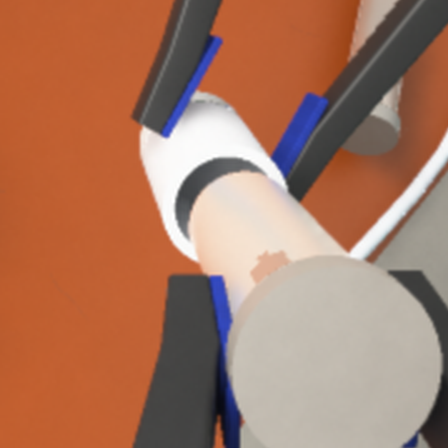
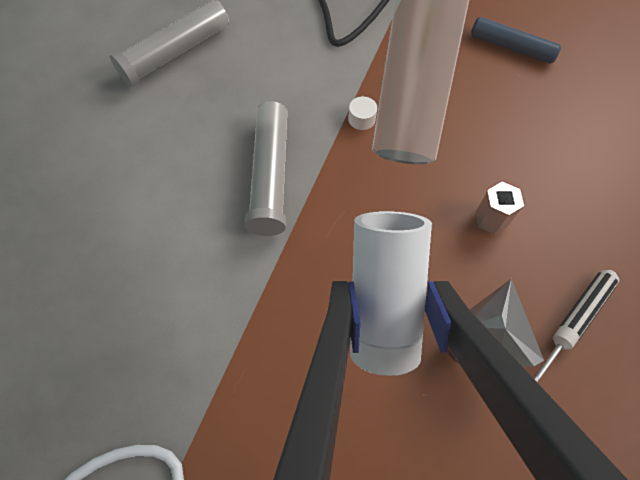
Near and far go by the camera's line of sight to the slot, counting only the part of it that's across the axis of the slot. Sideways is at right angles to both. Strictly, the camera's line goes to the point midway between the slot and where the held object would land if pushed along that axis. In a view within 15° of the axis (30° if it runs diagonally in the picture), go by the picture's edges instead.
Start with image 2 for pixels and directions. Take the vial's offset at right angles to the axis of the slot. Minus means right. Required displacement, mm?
2 mm
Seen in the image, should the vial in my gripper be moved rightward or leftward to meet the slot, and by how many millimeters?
Leftward, 2 mm
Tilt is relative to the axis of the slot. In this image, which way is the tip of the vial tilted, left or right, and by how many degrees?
Left, 7 degrees
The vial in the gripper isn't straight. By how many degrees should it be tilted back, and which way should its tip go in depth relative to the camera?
4°, tip toward the camera
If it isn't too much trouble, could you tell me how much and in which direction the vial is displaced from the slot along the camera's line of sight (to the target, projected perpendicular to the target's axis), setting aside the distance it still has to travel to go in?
2 mm toward the camera
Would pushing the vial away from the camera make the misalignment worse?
No
